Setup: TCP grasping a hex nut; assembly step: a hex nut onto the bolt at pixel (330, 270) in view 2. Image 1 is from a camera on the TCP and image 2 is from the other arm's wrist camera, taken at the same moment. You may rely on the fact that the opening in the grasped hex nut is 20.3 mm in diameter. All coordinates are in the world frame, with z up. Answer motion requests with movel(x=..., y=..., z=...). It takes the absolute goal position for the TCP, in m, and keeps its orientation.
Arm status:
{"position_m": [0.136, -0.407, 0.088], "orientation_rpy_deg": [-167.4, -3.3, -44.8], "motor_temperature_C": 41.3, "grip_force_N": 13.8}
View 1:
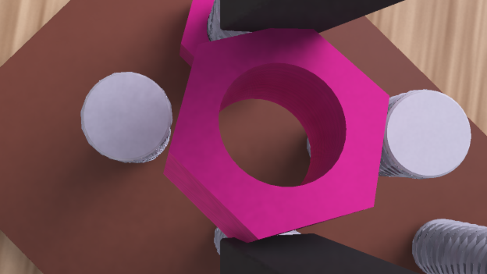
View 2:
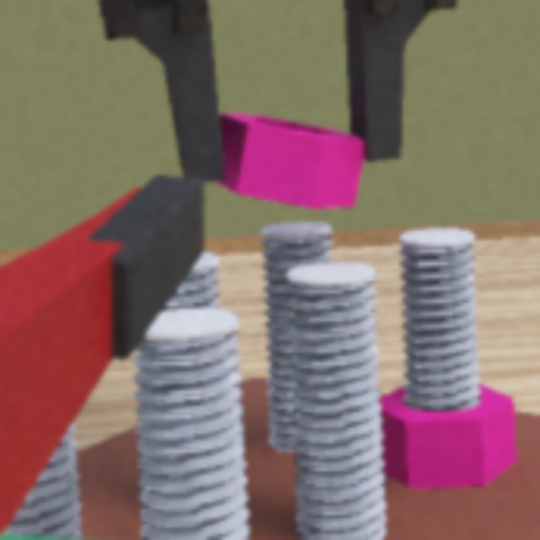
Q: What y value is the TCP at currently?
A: -0.407
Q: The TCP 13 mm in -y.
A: movel(x=0.136, y=-0.420, z=0.088)
